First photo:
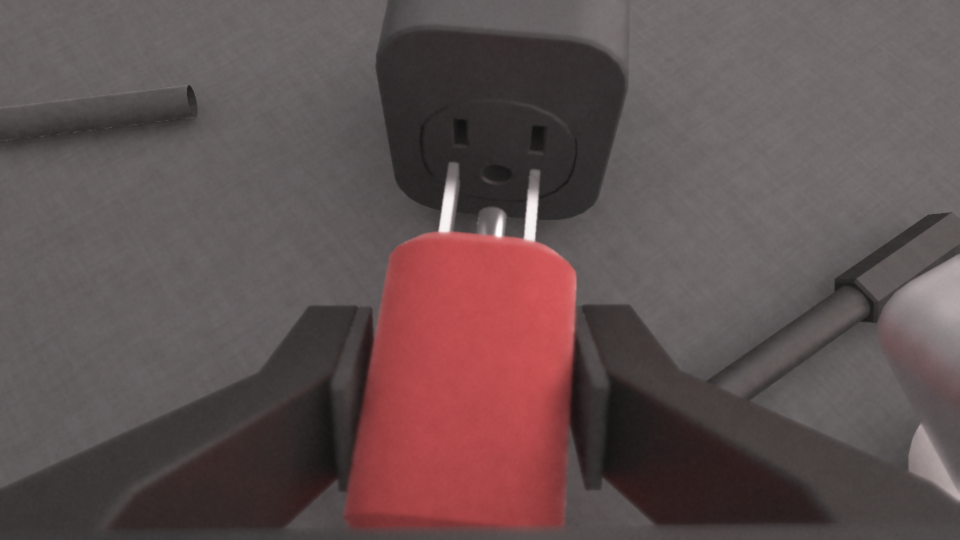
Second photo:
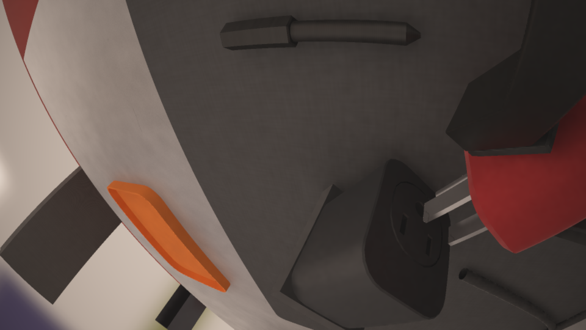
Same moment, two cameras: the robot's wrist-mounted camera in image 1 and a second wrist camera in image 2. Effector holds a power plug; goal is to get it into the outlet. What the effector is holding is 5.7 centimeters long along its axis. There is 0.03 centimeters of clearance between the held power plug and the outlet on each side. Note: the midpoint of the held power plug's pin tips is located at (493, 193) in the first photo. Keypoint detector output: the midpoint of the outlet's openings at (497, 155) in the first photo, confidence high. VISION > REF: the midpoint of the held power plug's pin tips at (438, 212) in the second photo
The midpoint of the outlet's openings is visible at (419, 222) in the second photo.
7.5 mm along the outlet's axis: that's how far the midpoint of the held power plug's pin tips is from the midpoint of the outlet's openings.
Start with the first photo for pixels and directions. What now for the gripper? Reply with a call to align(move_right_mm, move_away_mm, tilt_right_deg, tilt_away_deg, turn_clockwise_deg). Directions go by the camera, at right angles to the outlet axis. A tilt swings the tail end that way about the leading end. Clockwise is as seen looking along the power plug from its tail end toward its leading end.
align(0.0, -0.3, 0, 0, 0)
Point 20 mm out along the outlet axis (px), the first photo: (485, 259)
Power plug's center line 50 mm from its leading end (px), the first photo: (459, 504)
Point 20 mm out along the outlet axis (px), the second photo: (472, 194)
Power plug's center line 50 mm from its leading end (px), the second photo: (583, 118)
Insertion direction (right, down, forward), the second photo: [-0.47, 0.49, 0.73]
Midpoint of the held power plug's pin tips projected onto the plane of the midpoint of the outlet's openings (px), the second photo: (419, 221)
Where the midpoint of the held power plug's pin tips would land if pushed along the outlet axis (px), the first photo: (497, 156)
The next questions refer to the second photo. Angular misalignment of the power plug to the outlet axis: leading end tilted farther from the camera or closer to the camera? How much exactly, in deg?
0 degrees
